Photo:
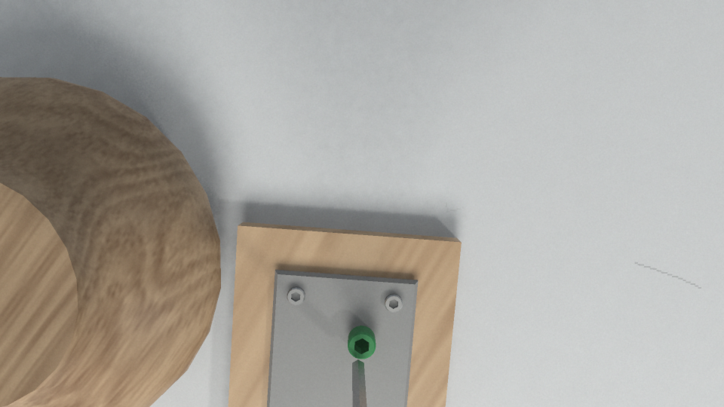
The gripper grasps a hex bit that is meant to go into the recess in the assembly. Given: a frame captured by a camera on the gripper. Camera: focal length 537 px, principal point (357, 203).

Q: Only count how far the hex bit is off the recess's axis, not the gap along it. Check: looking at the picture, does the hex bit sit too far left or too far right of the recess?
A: Too far left
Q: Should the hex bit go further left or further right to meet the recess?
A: right
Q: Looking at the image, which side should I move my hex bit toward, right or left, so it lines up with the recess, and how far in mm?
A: Right, 0.9 mm
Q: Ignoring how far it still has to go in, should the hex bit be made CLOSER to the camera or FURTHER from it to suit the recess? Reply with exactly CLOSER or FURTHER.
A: CLOSER
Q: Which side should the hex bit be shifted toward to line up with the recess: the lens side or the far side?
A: the lens side
